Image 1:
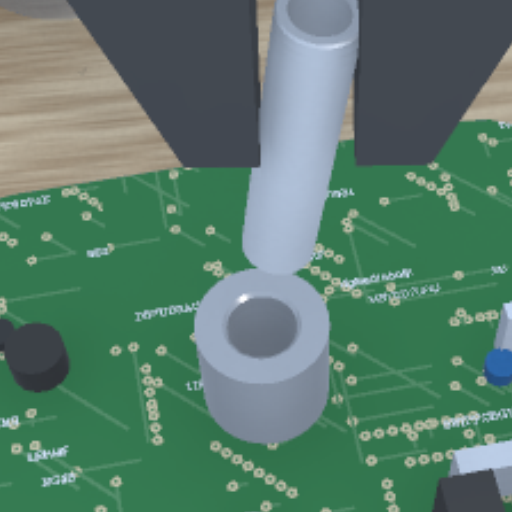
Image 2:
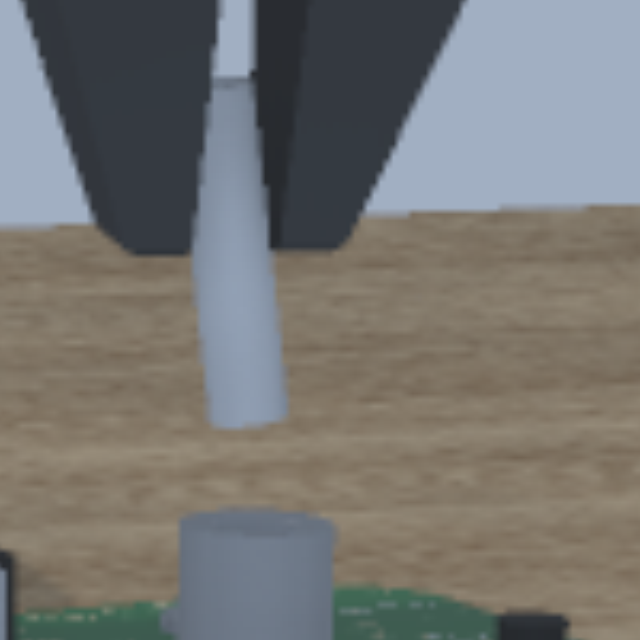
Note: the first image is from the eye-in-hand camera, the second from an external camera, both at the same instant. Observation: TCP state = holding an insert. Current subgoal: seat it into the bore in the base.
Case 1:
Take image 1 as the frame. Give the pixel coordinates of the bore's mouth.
(261, 324)
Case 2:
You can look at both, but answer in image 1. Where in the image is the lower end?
(278, 244)
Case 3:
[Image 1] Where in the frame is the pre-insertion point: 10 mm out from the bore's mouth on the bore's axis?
(257, 270)
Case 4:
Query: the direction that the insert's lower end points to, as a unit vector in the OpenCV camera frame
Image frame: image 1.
[-0.13, 0.46, 0.88]
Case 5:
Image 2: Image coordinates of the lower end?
(249, 418)
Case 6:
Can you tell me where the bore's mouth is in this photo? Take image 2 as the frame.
(256, 522)
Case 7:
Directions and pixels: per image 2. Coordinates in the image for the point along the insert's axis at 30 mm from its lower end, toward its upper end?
(213, 94)
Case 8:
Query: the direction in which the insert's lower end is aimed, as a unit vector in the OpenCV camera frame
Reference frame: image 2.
[0.10, 0.95, 0.28]
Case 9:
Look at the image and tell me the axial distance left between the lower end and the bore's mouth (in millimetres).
10 mm
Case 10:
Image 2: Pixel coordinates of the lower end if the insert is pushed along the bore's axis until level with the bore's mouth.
(247, 529)
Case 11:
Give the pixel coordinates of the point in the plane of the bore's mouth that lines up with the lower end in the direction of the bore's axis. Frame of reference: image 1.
(280, 300)
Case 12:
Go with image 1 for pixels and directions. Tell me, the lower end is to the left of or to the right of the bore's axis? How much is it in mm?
Right, 2 mm
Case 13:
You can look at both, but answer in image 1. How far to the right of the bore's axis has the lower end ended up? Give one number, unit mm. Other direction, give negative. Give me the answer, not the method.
2
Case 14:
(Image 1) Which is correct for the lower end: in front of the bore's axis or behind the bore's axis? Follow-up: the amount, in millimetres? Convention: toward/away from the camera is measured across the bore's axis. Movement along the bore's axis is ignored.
Behind, 3 mm
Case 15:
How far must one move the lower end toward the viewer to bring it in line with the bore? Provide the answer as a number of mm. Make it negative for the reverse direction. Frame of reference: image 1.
3
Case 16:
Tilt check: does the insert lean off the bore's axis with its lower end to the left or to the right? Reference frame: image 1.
Left
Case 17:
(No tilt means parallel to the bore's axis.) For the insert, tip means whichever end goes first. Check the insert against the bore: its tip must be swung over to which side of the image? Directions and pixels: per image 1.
Right
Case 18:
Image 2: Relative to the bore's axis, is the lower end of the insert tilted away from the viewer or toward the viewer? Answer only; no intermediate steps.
Away
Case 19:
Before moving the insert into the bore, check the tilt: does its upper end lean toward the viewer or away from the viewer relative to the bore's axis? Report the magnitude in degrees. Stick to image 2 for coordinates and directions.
Toward, 3°
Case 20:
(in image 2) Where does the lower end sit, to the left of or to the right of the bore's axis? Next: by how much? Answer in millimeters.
Left, 1 mm
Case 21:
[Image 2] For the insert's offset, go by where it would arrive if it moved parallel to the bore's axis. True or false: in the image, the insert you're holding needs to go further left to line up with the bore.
False
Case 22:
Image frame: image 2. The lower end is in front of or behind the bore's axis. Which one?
In front
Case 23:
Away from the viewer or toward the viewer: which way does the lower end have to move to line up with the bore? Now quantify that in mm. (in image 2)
Away, 3 mm
